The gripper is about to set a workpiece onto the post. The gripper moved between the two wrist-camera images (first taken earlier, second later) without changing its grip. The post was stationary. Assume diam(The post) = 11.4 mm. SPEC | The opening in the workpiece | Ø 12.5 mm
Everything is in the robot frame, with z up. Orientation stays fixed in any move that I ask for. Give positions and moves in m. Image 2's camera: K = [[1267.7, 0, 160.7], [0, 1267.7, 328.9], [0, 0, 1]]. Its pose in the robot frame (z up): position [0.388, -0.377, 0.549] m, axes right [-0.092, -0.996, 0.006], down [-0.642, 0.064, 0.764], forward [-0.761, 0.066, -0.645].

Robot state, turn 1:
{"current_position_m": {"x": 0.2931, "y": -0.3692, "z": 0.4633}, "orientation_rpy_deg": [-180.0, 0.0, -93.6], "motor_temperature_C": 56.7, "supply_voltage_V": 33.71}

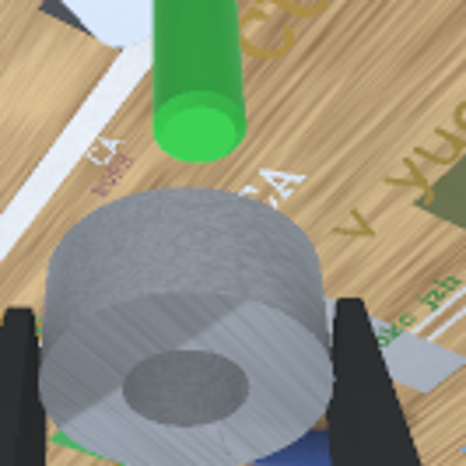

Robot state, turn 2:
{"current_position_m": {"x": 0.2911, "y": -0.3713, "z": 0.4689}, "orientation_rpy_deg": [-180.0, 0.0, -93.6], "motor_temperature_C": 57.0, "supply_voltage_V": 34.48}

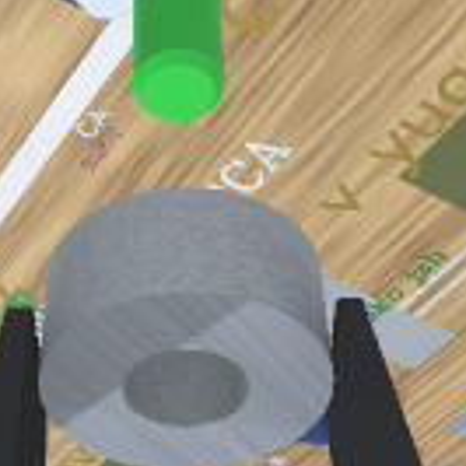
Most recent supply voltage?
34.48 V
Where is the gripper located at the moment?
{"x": 0.2911, "y": -0.3713, "z": 0.4689}
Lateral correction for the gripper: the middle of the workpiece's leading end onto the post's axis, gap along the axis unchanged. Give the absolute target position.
{"x": 0.2909, "y": -0.3713, "z": 0.4689}
